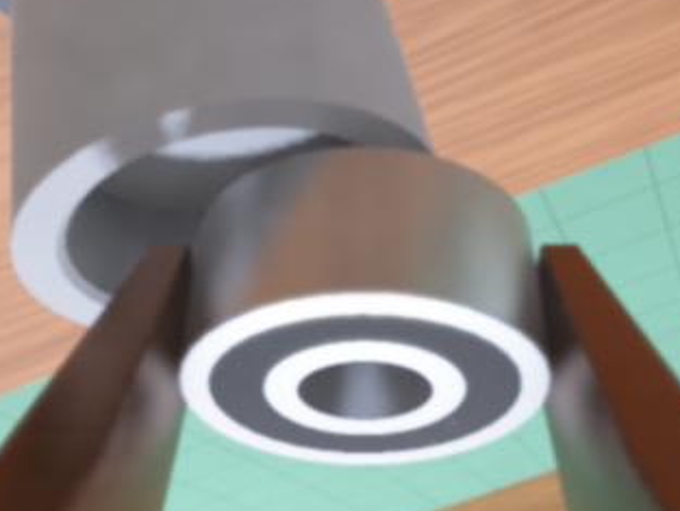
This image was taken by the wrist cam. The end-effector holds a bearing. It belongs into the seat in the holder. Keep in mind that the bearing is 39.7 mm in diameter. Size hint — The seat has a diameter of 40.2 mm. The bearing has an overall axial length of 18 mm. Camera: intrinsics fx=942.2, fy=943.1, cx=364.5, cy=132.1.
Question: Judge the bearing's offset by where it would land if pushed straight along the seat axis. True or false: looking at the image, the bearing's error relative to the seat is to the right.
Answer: True
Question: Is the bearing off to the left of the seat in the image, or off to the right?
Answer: It's off to the right.
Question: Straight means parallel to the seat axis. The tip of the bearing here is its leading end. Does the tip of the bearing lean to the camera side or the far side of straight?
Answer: It leans to the far side, by 5°.
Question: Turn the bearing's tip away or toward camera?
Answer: toward
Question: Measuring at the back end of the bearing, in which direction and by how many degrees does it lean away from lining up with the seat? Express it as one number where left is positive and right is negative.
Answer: +12°
